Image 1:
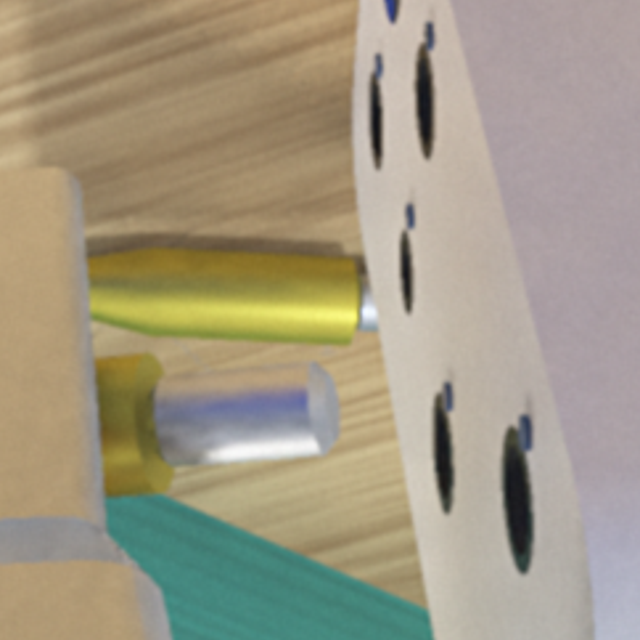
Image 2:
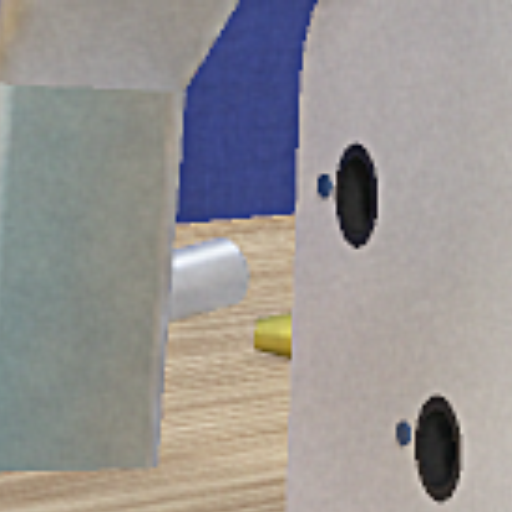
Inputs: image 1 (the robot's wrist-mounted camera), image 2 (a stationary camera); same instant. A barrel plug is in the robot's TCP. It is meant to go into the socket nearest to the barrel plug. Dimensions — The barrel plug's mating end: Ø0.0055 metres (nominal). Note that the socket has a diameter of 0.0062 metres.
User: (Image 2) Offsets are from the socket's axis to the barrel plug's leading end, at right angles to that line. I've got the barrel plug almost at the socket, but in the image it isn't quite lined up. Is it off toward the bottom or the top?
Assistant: bottom
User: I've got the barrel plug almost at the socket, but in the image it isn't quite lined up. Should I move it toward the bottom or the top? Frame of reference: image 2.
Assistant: top
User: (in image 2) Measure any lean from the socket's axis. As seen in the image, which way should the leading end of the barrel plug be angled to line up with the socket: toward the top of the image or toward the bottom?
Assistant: bottom
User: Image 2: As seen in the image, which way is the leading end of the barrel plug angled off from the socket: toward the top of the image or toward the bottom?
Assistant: top
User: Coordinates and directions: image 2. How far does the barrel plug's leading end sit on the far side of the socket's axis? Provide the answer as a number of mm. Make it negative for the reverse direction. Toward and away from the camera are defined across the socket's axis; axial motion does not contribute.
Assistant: 2.3
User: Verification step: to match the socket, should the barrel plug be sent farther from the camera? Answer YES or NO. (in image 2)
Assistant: NO
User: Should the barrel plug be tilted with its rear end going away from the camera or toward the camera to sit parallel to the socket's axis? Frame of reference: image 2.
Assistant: Away
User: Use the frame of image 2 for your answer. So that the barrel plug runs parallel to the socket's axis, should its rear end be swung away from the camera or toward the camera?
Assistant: Away
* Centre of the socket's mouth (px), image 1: (517, 499)
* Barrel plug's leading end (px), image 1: (332, 406)
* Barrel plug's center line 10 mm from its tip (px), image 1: (171, 421)
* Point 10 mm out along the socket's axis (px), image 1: (341, 503)
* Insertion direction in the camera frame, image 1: [1.00, -0.03, -0.05]
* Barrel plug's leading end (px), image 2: (234, 269)
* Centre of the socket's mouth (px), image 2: (356, 195)
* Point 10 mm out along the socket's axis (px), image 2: (242, 196)
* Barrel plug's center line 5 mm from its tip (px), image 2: (185, 282)
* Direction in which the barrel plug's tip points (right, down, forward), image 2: [0.74, -0.34, 0.58]
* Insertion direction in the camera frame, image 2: [0.90, -0.11, 0.42]
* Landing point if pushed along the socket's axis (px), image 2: (346, 266)
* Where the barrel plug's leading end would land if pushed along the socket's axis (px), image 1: (501, 402)
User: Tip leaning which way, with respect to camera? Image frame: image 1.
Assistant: Toward the camera.
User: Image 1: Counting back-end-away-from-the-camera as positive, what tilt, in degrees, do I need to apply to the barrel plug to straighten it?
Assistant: -18.6 degrees
